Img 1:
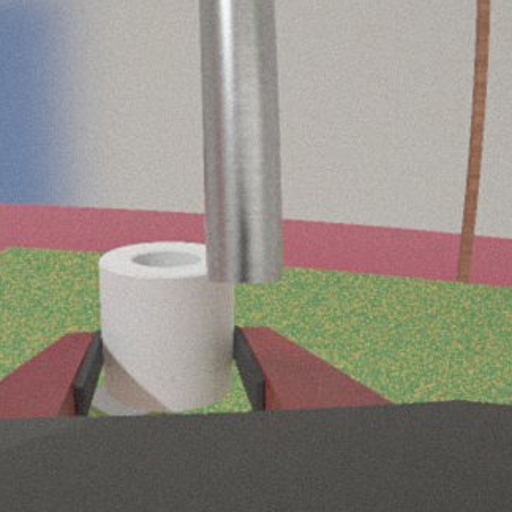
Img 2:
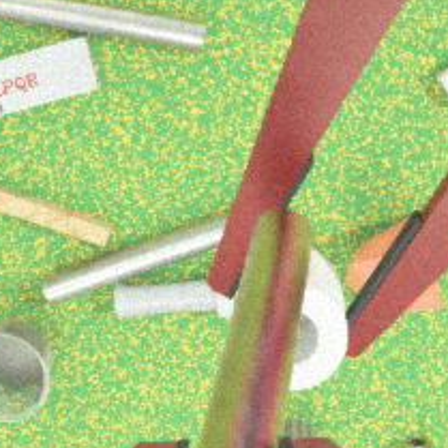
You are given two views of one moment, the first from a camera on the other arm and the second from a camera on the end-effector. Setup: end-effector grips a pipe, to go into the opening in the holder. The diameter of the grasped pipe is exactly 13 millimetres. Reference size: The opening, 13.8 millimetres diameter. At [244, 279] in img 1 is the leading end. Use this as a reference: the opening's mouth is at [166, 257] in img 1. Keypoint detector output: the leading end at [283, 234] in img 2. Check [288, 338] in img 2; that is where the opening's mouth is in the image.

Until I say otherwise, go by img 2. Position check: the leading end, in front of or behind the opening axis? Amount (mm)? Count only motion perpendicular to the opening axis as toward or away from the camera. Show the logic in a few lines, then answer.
Img 2: leading end at [283, 234], opening at [288, 338]
Img 1: leading end at [244, 279], opening at [166, 257]
Let g be the gap along the axis, d the offset away from img 2's camera, and s the offset to the right in img 2
s ≈ -1.3 mm
In img 2 it looks -22.2 mm out along the axis: 0.41 g + 0.91 d + 0.01 s = -22.2
In img 1 it looks -3.9 mm out along the axis: 0.97 g + 0.22 d - 0.12 s = -3.9
Solving: g = 1.5 mm, d = -25.1 mm
Answer: 25.1 mm in front
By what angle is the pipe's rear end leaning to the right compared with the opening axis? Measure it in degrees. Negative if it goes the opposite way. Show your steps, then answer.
Leading end at [283, 234]
50 mm back along its center line: [254, 375]
If it were straight, that would be at [281, 328]
The difference has a component of 27.0 px to the left
At about 5.88 px/mm, that's 27.0 / 5.88 = 4.6 mm
Its rear end leans asin(4.6 / 50) = 5° that way, so its leading end points to the right
Answer: -5
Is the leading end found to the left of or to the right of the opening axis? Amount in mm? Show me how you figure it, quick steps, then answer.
Leading end at [283, 234], opening at [288, 338]
Gap along the axis ≈ 1.5 mm
Pushed straight in, it lands at [283, 232]
Its miss has a component of 5.8 px to the left
Scale that way ≈ 4.56 px/mm
Offset = 5.8 / 4.56 = 1.3 mm
Answer: 1.3 mm left
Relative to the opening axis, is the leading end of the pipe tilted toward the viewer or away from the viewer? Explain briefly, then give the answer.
Leading end at [283, 234]
50 mm back along its center line: [254, 375]
If it were straight, that would be at [281, 328]
The difference has a component of 50.9 px away from the viewer
At about 5.33 px/mm, that's 50.9 / 5.33 = 9.5 mm
Its rear end leans asin(9.5 / 50) = 11° that way, so its leading end points toward the viewer
Answer: toward
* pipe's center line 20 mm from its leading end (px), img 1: [242, 161]
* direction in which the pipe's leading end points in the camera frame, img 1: [0.02, 0.99, 0.12]
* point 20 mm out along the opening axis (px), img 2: [288, 378]
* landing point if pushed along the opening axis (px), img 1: [244, 288]
